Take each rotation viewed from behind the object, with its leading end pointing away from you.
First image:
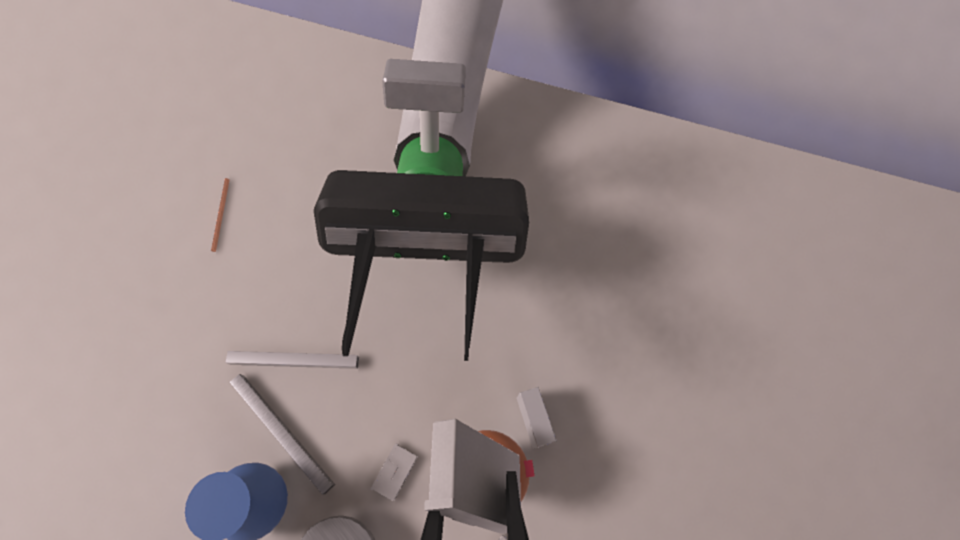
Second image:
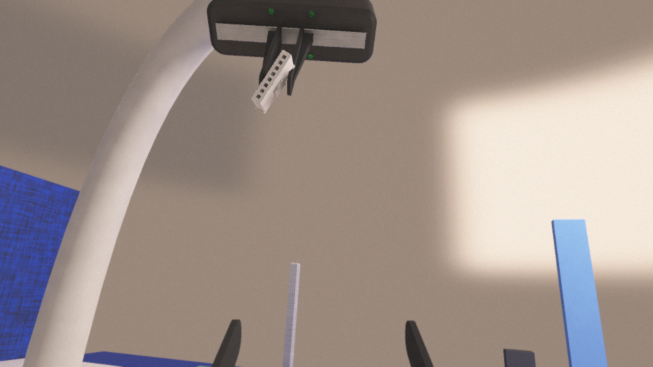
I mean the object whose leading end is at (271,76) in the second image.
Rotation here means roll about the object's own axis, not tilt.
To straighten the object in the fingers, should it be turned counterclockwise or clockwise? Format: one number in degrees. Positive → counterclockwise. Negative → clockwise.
-28
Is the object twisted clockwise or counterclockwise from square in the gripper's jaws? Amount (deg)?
counterclockwise, 28°
